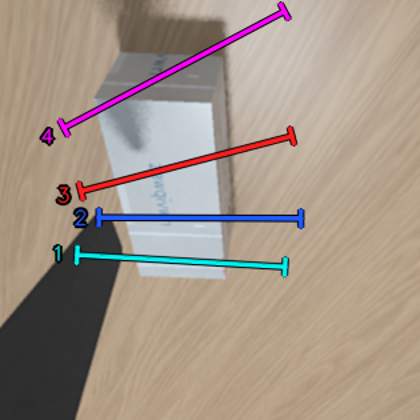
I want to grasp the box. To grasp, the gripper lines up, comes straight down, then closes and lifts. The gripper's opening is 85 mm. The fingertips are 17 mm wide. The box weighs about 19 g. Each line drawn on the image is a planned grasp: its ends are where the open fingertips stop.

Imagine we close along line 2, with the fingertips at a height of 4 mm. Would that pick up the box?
Yes
